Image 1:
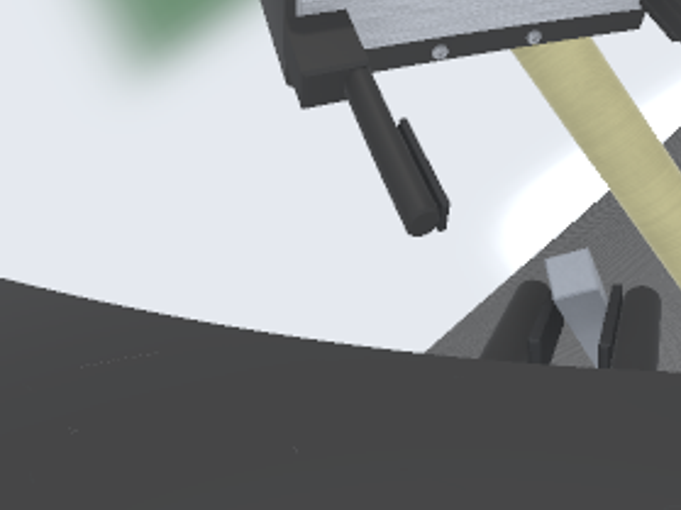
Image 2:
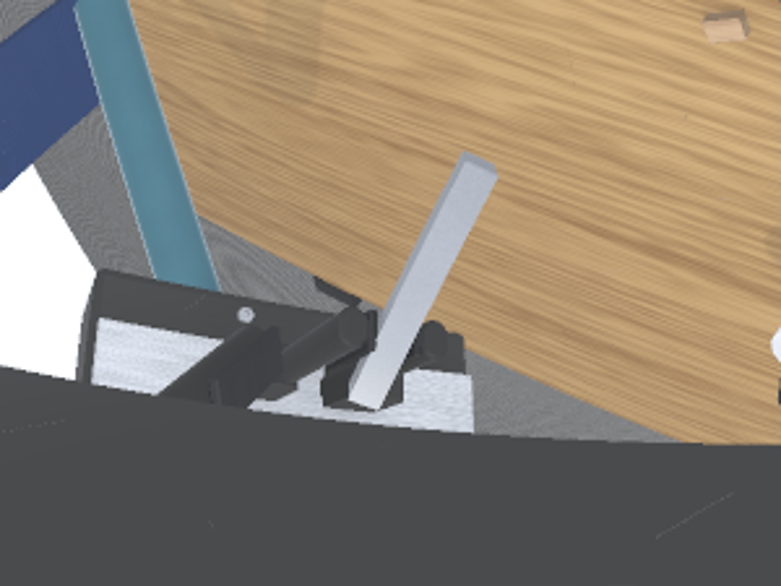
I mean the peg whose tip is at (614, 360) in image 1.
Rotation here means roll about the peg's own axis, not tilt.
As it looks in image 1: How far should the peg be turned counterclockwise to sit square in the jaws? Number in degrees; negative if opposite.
-18
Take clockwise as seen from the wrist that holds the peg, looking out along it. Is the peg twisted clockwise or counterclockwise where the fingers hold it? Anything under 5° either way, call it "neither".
counterclockwise
